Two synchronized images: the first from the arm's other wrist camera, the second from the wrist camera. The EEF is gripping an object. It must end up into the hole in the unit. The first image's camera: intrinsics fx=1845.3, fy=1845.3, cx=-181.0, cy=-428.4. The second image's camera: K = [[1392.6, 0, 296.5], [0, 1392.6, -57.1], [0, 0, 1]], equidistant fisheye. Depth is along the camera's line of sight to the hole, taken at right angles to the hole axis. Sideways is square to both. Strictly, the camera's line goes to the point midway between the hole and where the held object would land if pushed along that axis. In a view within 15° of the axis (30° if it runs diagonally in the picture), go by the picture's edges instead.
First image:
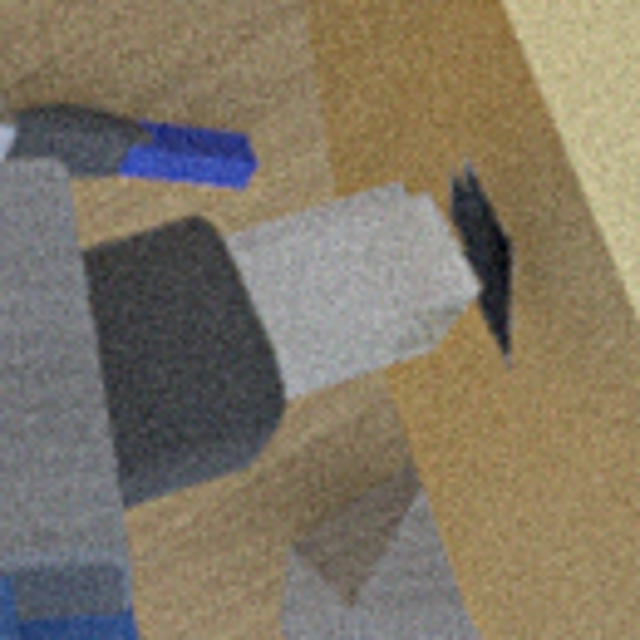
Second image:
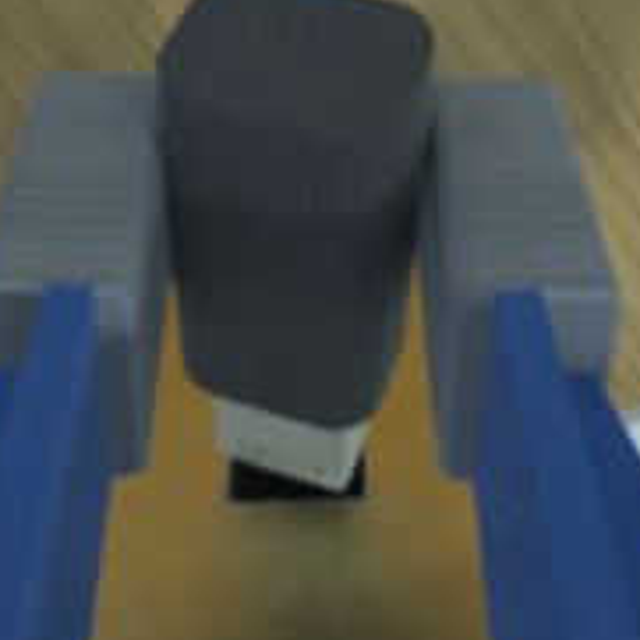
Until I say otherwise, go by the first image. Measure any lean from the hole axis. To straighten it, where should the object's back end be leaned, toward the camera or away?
It should be leaned away from the camera.
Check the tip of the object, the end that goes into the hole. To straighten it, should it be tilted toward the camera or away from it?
Toward the camera
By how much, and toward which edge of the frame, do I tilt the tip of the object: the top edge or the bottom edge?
5° toward the bottom edge
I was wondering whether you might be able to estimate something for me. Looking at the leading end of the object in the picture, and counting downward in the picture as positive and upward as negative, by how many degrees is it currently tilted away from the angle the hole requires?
-5°
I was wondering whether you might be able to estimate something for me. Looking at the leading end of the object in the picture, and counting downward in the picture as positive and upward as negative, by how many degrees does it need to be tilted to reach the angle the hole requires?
+5°
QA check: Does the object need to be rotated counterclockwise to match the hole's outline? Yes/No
Yes
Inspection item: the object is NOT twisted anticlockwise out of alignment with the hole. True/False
True
